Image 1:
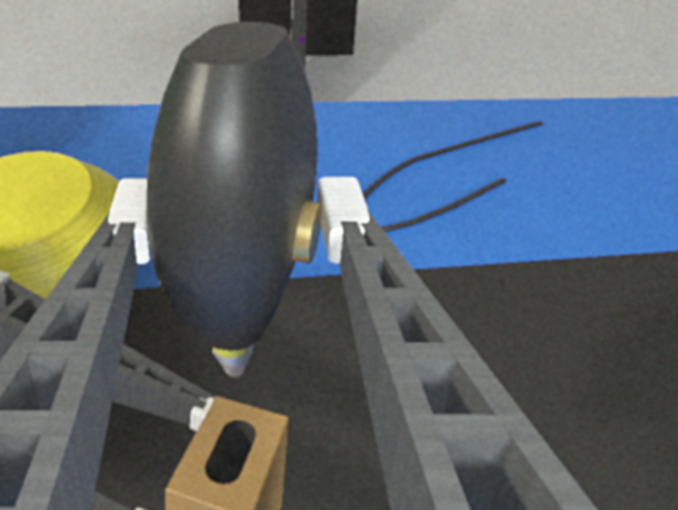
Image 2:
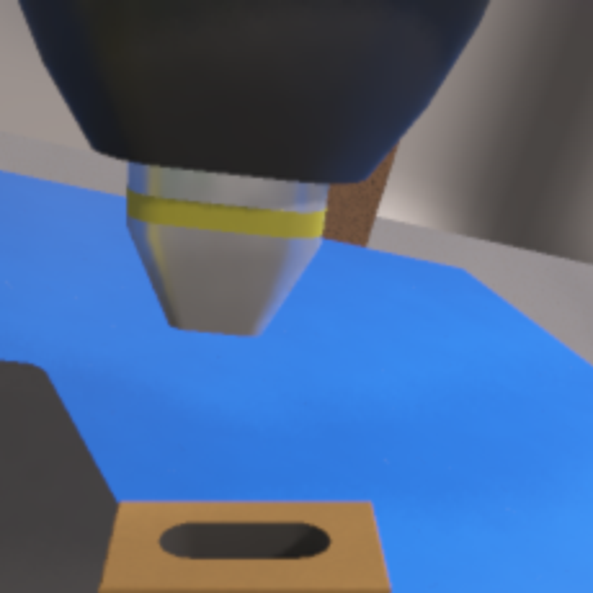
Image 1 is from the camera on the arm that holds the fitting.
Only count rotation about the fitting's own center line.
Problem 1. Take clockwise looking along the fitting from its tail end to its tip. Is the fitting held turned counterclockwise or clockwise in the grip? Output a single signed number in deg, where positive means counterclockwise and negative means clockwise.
-19
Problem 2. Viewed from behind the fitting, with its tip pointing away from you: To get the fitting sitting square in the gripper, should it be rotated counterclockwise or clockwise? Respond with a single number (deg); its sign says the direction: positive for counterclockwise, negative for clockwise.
19
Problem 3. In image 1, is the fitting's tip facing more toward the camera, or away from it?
Away
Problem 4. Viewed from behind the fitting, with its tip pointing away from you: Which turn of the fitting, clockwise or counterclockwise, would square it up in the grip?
Counterclockwise
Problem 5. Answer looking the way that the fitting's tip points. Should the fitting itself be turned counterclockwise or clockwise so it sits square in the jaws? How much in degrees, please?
19° counterclockwise
